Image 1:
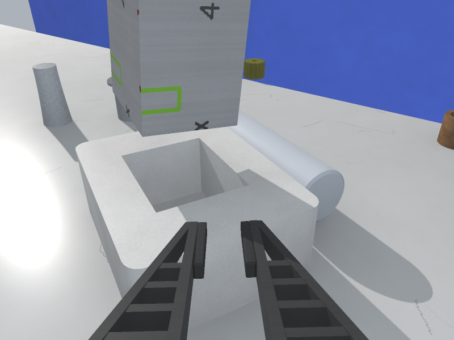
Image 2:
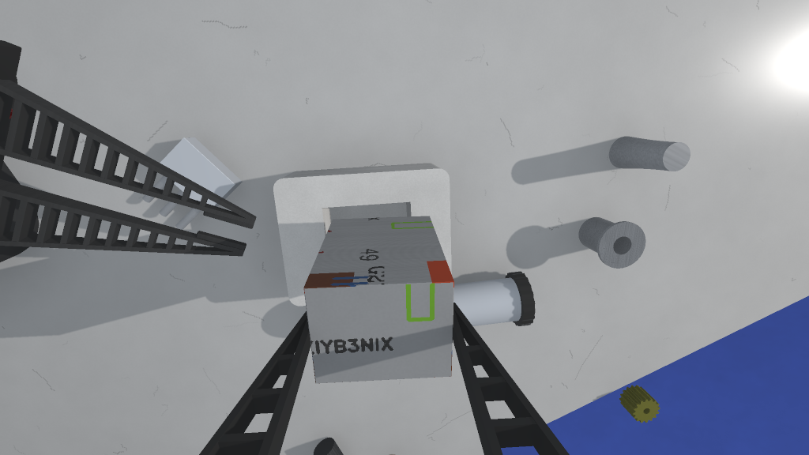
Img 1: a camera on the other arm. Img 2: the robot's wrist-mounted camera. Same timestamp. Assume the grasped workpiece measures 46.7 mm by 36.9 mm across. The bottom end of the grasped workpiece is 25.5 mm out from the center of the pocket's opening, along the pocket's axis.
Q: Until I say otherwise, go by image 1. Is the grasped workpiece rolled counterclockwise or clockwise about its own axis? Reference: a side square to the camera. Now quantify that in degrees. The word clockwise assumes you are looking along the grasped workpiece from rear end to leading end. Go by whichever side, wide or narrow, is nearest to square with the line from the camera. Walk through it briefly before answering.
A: Across its leading end, its midline runs from (125, 111) to (212, 104)
Square to the camera, that would run from (124, 106) to (215, 109)
So it's rolled about 19° counterclockwise
Answer: 19° counterclockwise
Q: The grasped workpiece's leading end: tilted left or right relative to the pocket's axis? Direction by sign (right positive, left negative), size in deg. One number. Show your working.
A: Leading end at (171, 107)
30 mm back along its center line: (172, 31)
If it were straight, that would be at (164, 31)
The difference has a component of 7.5 px right
At about 2.73 px/mm, that's 7.5 / 2.73 = 2.7 mm
Its rear end leans asin(2.7 / 30) = 5° that way, so its leading end points left
Answer: -5
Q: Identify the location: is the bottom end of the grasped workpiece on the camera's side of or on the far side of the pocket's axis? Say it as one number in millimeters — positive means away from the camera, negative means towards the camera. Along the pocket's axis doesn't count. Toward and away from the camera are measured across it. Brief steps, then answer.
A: Image 1: leading end at (171, 107), pocket at (181, 169)
Image 2: leading end at (382, 252), pocket at (369, 238)
Let g be the gap along the axis, d the offset away from image 1's camera, and s the offset to the right in image 1
s ≈ -2.1 mm
In image 1 it looks 25.4 mm out along the axis: 0.86 g + 0.51 d = 25.4
In image 2 it looks 7.0 mm across the axis (right is positive): 0.97 d - 0.22 s = 7.0
Solving: g = 25.5 mm, d = 6.7 mm
Answer: 6.7
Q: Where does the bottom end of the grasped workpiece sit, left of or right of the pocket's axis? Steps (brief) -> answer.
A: Leading end at (171, 107), pocket at (181, 169)
Gap along the axis ≈ 25.5 mm
Pushed straight in, it lands at (175, 162)
Its miss has a component of 4.9 px left
Scale that way ≈ 2.32 px/mm
Offset = 4.9 / 2.32 = 2.1 mm
Answer: left
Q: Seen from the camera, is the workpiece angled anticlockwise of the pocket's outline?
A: No
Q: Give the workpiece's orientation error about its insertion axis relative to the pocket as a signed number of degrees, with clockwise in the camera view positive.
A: 2°
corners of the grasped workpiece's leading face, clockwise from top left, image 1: (112, 92), (191, 86), (237, 125), (142, 137)
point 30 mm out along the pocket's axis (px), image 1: (176, 102)
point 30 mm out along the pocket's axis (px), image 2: (368, 256)
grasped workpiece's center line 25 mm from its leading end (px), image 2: (382, 275)
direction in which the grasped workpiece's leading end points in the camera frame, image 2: [-0.05, -0.33, 0.94]
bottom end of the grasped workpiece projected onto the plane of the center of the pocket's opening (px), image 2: (381, 238)
